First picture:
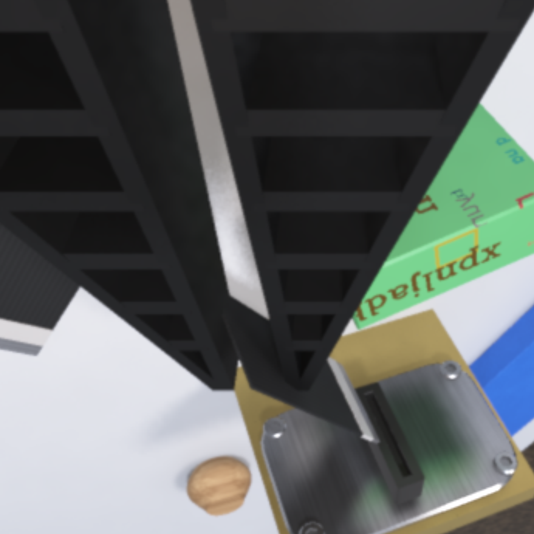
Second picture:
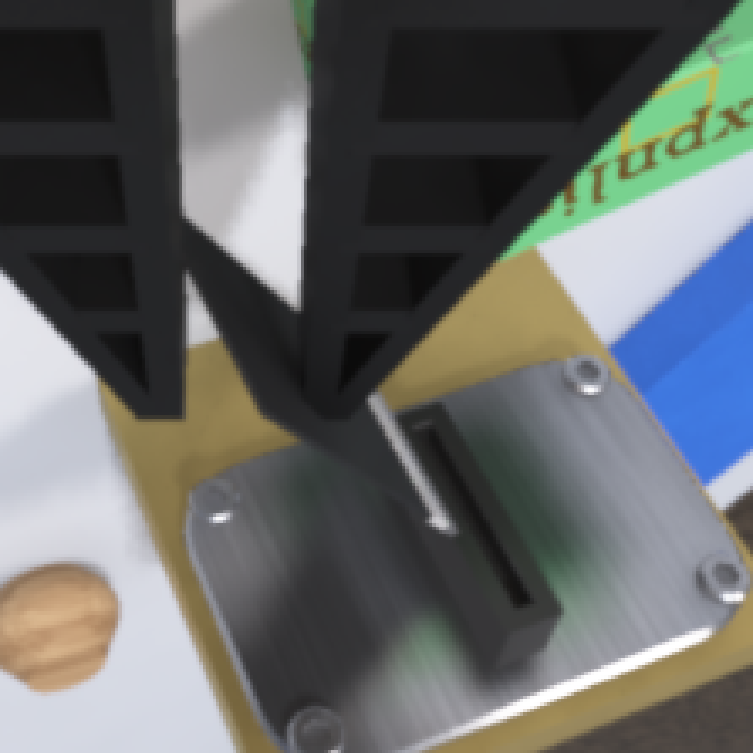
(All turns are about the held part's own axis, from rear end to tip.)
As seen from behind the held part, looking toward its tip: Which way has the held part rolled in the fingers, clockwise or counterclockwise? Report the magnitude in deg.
27 degrees counterclockwise

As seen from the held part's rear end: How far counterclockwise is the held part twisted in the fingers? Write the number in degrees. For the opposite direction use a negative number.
+27

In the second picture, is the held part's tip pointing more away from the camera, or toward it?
Away
